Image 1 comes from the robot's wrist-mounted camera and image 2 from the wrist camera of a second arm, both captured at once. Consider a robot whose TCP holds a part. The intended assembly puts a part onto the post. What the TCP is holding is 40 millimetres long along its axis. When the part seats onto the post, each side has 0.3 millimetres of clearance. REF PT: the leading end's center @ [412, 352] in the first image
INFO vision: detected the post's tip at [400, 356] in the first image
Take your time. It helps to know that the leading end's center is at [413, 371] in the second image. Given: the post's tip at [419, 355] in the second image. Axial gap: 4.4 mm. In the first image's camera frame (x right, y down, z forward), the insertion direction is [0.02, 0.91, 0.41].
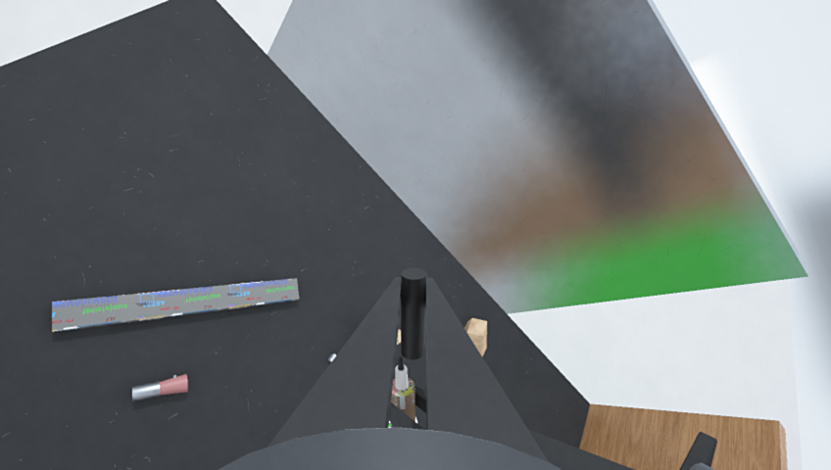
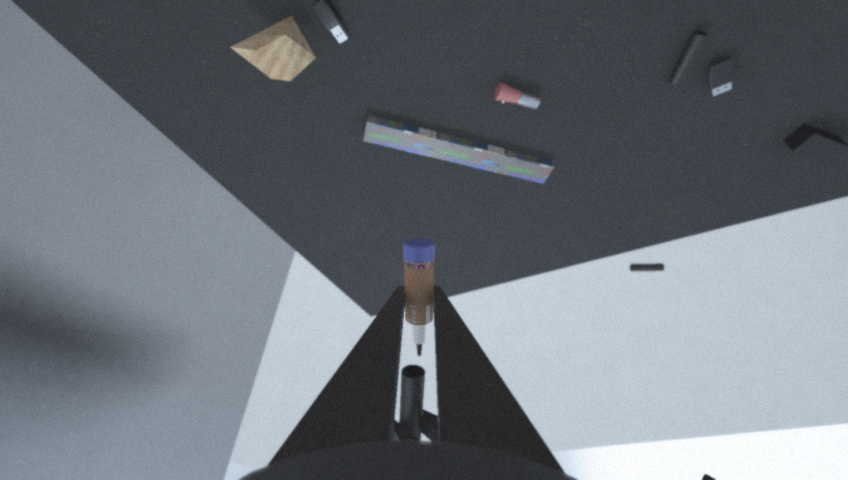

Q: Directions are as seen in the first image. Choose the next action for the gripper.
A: Swing the part's tail end 2° toward the viewer, pivoting on its leading end. Move the part 6 mm to the left and 3 mm away from the viewer. Then push it straight on.
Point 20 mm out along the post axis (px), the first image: [399, 321]
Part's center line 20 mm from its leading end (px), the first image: [413, 314]
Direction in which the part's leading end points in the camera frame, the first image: [-0.02, 0.93, 0.37]
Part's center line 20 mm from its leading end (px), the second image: [411, 409]
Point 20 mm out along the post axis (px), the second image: [419, 393]
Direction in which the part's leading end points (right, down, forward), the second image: [0.05, -0.96, -0.29]
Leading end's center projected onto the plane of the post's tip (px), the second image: [413, 362]
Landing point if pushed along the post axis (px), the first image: [412, 360]
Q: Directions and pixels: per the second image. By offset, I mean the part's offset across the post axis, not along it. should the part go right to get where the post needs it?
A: yes
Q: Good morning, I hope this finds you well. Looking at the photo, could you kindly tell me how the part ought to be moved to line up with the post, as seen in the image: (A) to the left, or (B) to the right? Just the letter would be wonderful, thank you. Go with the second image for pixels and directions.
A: B
